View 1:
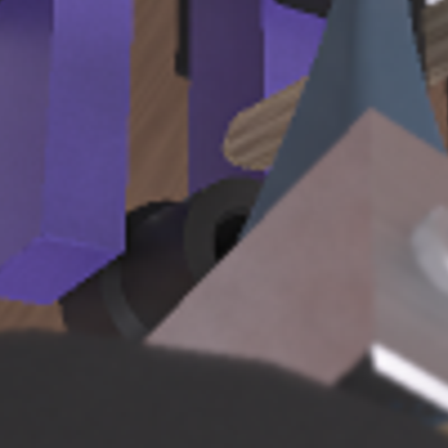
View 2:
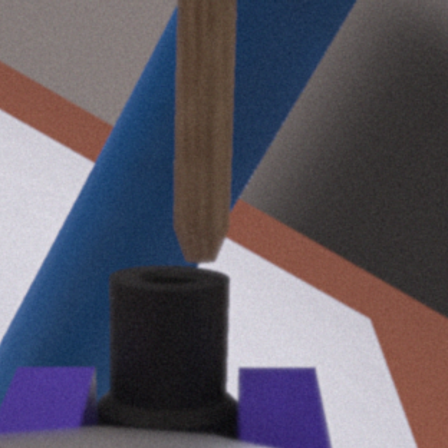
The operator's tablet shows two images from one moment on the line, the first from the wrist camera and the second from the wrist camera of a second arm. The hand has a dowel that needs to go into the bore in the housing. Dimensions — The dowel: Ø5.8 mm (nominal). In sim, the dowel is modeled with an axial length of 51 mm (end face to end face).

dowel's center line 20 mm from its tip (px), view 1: [350, 88]
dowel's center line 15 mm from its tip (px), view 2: [204, 114]
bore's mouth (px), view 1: [247, 245]
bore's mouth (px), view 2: [169, 277]
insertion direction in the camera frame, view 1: [-0.55, 0.34, 0.76]
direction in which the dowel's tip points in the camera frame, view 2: [-0.03, 0.96, 0.29]
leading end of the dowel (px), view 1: [237, 149]
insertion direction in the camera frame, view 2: [-0.03, 0.95, 0.30]
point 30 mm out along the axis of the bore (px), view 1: [428, 162]
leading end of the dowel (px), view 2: [200, 260]
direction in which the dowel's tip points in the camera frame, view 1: [-0.54, 0.33, 0.77]
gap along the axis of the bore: 3.5 mm
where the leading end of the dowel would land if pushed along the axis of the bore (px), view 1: [219, 159]
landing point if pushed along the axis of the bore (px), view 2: [200, 293]
